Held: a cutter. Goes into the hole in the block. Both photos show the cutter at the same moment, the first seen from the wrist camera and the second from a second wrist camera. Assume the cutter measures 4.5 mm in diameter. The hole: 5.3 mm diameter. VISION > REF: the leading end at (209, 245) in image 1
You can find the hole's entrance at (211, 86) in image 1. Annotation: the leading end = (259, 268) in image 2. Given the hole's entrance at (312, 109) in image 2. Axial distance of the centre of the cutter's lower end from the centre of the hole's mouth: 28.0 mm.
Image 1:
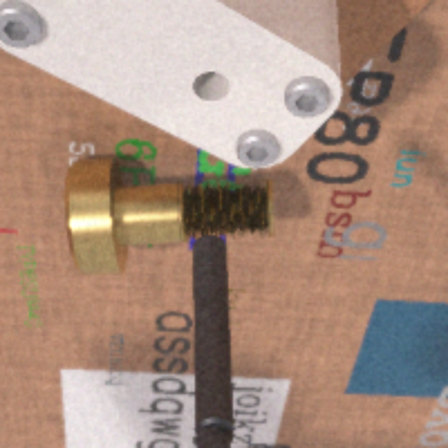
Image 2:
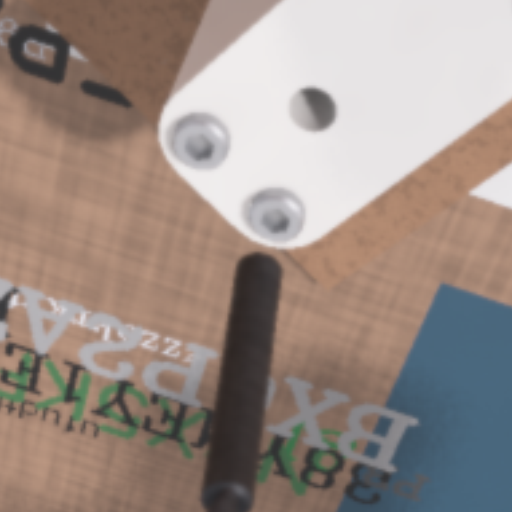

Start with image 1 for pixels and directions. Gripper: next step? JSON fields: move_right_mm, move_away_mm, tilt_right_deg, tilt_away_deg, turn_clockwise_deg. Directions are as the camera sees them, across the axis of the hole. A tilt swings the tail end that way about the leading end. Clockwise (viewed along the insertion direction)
{"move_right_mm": 0.1, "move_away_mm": -0.2, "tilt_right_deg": -1, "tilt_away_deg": 6, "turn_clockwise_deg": 0}
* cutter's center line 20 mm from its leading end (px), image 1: (212, 363)
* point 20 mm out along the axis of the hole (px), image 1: (210, 196)
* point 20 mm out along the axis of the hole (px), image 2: (277, 220)
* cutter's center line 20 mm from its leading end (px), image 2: (238, 416)
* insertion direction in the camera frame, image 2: [0.21, -0.75, 0.62]
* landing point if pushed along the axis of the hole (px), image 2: (310, 108)
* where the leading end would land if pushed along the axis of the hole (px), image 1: (210, 88)
